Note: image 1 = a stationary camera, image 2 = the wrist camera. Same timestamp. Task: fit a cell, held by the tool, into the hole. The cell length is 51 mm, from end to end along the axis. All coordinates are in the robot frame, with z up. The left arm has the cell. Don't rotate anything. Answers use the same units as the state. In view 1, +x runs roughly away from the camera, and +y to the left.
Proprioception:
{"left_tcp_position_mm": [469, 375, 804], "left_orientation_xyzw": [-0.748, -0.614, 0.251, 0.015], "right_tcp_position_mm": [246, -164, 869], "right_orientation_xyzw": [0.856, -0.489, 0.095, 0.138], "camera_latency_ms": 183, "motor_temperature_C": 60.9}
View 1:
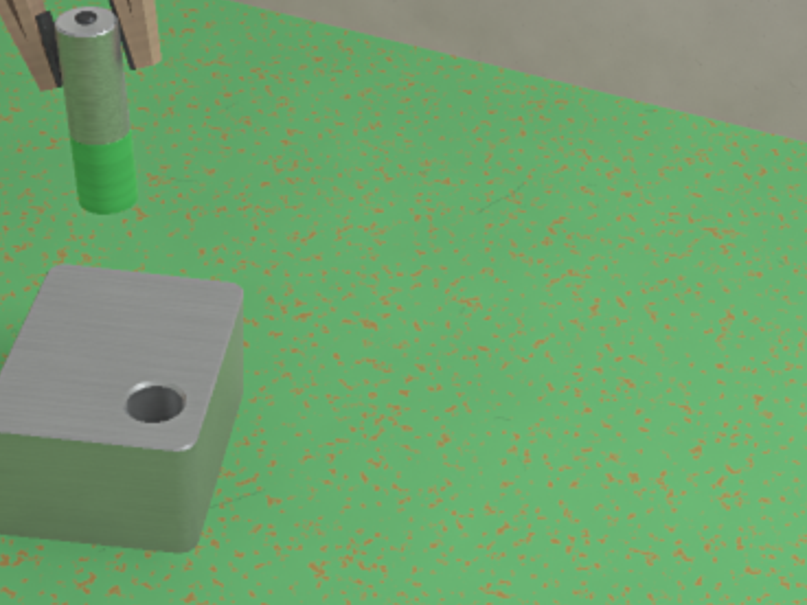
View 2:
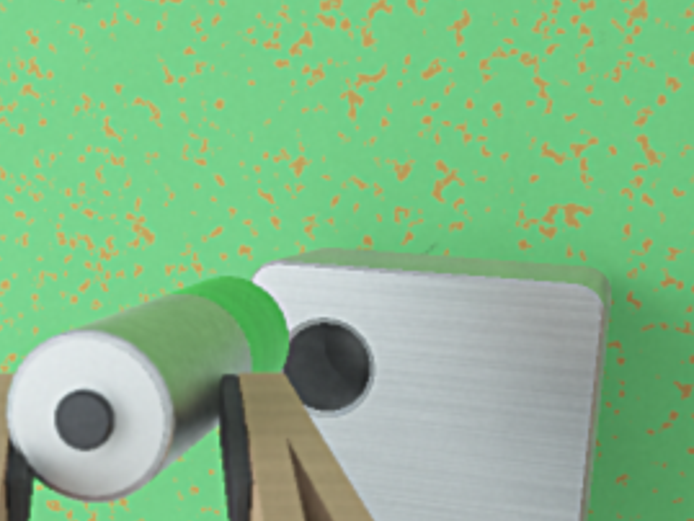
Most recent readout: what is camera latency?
183 ms
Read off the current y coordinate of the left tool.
375 mm
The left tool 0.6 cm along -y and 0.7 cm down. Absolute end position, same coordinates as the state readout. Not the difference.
[469, 369, 797]
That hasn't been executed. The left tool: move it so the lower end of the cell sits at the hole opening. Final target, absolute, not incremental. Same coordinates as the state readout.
[483, 367, 725]
